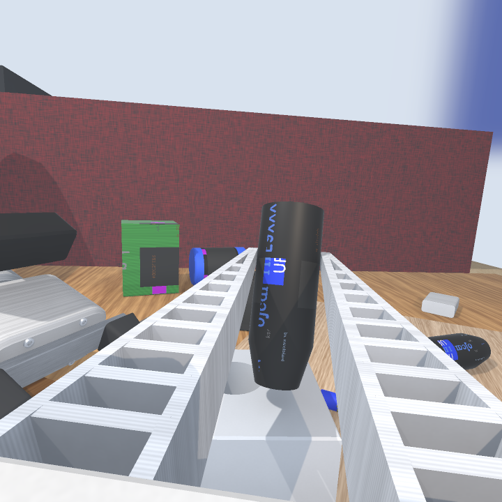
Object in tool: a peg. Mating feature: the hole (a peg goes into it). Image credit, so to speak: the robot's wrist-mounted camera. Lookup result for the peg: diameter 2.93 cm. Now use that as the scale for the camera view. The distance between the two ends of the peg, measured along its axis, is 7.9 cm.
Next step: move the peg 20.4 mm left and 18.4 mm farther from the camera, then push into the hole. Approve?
No. Swing the peg's tail end 3° left and 17° closer to the camera, pivoting on its leading end. Then make that move, and slide it straight in.
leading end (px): (276, 383)
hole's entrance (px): (234, 376)
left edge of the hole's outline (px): (205, 374)
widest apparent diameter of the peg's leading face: 45 px
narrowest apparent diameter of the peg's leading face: 12 px
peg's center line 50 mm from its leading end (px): (287, 271)
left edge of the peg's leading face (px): (254, 380)
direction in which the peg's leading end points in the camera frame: [-0.11, 0.99, -0.12]
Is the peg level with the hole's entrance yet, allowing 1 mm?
no
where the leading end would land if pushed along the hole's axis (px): (275, 402)
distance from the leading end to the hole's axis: 27.5 mm
